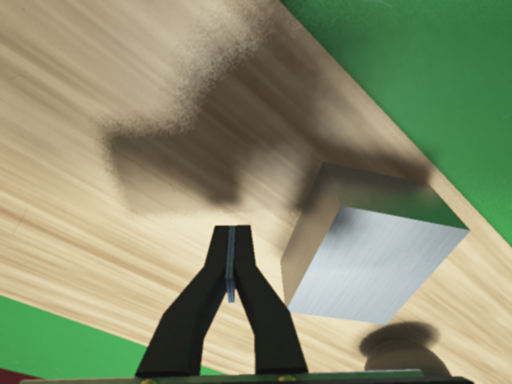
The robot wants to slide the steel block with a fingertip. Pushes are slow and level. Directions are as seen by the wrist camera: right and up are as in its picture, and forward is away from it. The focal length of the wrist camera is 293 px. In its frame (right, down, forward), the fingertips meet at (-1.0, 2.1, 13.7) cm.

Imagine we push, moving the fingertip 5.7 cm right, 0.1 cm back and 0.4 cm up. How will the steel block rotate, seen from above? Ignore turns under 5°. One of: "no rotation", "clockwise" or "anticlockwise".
clockwise

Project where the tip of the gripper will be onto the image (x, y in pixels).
(356, 230)

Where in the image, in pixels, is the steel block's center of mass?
(356, 249)

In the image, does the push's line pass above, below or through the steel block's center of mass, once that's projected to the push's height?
Above it
